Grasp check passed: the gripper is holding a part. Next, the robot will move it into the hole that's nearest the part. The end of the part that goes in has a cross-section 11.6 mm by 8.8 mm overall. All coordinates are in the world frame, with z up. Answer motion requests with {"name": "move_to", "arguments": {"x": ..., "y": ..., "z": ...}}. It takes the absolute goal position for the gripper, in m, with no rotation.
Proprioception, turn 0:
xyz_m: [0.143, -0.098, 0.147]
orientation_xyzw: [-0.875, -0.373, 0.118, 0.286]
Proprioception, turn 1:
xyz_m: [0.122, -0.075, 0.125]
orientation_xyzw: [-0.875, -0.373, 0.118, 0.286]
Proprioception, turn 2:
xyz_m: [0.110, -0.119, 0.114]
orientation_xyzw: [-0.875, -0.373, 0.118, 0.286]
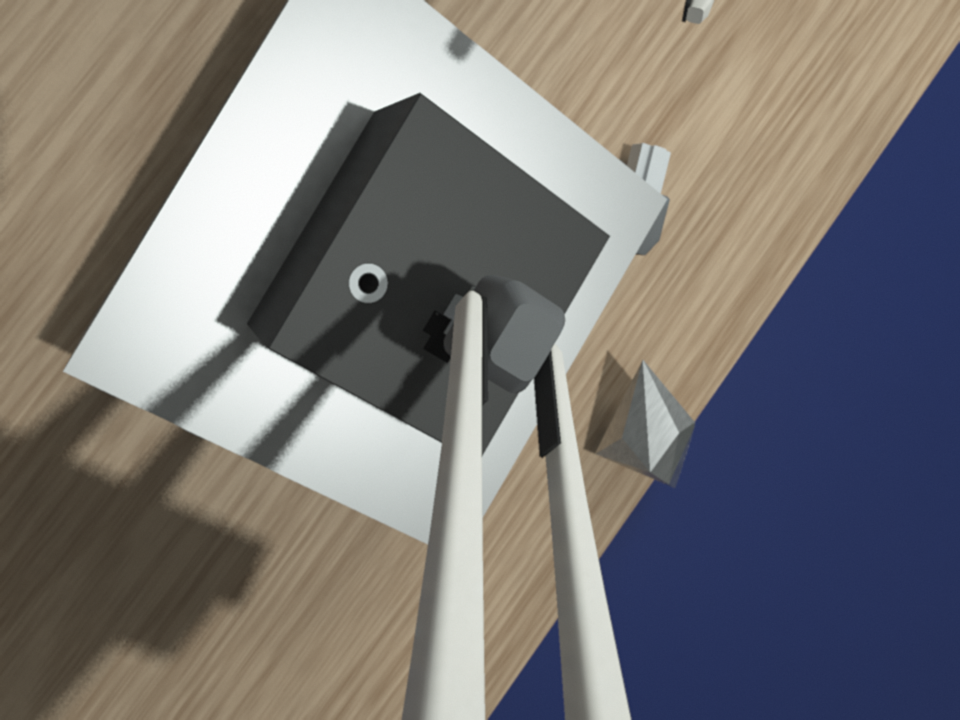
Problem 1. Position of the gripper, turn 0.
[0.143, -0.098, 0.147]
